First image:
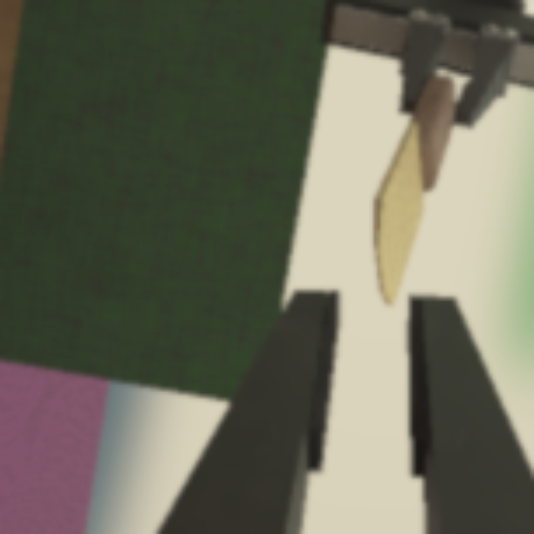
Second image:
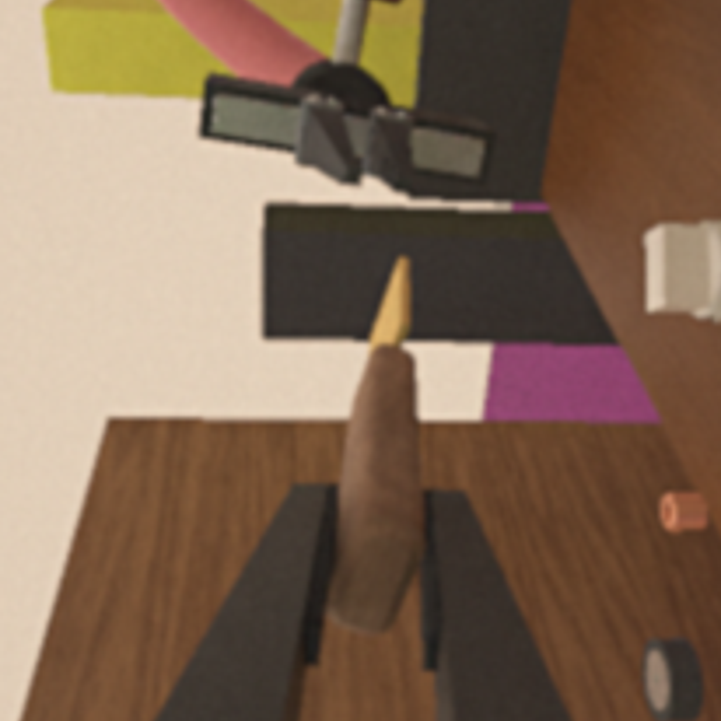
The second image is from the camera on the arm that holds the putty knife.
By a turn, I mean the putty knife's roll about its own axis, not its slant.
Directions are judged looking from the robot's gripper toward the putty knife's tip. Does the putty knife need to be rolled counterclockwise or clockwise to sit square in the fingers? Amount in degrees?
Counterclockwise, 16 deg
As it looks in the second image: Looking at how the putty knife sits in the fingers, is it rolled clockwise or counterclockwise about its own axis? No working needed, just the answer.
Clockwise
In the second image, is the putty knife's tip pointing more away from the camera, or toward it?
Away
